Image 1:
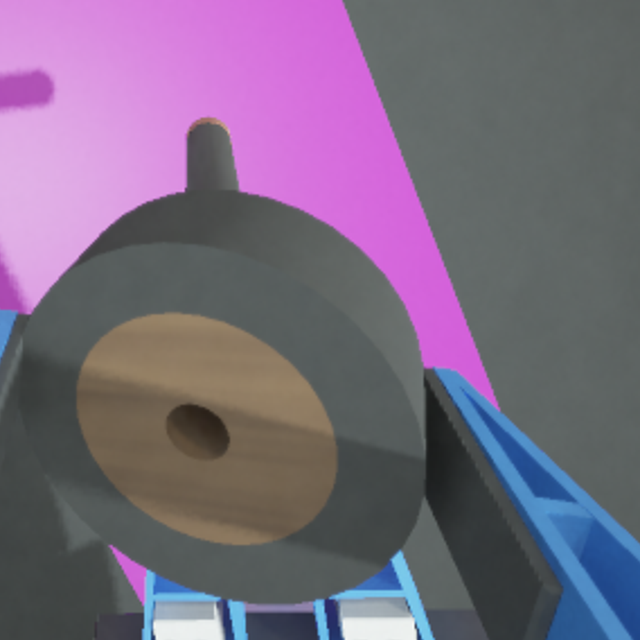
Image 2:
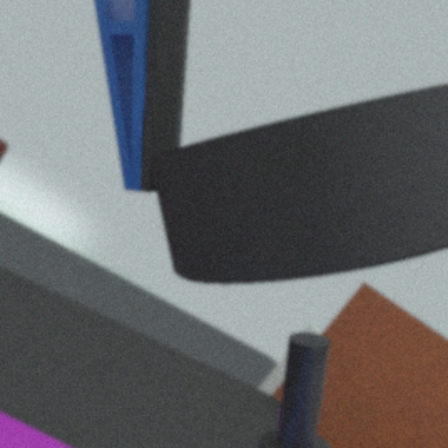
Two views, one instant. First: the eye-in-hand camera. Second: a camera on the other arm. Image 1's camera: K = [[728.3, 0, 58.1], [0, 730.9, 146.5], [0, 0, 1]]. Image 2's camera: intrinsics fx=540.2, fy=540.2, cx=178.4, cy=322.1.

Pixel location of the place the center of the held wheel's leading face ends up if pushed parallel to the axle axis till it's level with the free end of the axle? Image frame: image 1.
(225, 298)
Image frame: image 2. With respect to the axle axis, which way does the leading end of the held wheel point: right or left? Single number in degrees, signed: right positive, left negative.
15
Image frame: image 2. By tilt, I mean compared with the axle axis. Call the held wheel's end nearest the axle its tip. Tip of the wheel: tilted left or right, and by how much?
Right by 15°
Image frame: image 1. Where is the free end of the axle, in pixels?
(222, 315)
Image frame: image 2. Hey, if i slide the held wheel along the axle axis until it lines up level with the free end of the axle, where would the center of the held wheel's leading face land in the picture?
(312, 333)
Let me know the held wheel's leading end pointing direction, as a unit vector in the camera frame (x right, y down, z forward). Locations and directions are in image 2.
[0.21, 0.94, 0.26]
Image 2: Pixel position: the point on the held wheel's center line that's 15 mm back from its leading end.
(313, 162)
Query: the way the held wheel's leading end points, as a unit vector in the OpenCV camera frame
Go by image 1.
[0.42, -0.29, 0.86]
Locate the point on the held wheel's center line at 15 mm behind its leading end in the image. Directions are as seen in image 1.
(208, 403)
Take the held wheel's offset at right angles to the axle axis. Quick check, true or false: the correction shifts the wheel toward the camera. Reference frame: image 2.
True
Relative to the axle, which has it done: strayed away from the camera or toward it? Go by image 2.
away
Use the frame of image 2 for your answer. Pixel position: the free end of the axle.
(309, 339)
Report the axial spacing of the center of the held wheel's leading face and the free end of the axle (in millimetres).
19
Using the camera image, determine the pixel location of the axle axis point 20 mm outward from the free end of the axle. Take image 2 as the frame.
(322, 237)
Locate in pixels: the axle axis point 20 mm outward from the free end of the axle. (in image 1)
(227, 376)
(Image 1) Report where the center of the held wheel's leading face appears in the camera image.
(230, 351)
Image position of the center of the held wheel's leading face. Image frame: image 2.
(324, 242)
